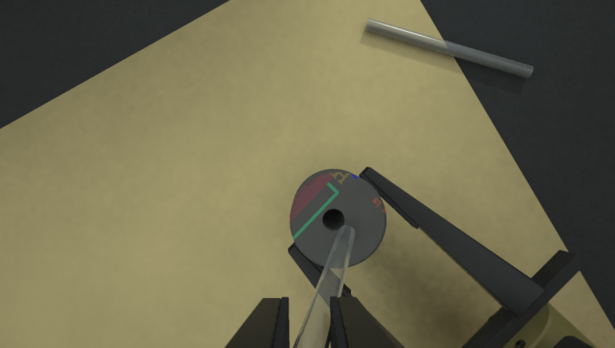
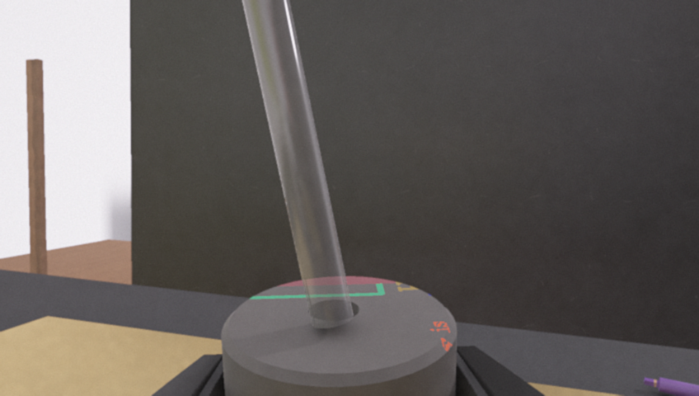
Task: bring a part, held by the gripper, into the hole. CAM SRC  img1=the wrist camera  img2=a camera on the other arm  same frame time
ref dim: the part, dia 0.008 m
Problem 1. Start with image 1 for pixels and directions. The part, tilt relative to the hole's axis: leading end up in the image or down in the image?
Up
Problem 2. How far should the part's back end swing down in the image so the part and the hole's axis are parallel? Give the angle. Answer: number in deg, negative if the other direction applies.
-4
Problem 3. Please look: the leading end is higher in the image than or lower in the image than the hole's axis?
Lower
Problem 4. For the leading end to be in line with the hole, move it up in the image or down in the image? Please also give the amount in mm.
Up, 6.1 mm
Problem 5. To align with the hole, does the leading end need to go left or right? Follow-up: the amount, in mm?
Left, 6.1 mm
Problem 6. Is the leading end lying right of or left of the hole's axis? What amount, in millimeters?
Right, 6.1 mm
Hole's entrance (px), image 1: (333, 219)
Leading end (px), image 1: (346, 233)
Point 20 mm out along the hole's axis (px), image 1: (336, 227)
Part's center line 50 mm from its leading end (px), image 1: (334, 271)
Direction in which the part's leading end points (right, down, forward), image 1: [0.18, -0.13, 0.98]
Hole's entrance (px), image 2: (334, 309)
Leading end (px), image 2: (332, 319)
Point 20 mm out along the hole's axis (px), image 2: (331, 216)
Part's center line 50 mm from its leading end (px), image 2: (277, 54)
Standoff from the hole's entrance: 1.9 mm
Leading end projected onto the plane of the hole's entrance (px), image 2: (332, 328)
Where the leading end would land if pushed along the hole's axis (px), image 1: (346, 232)
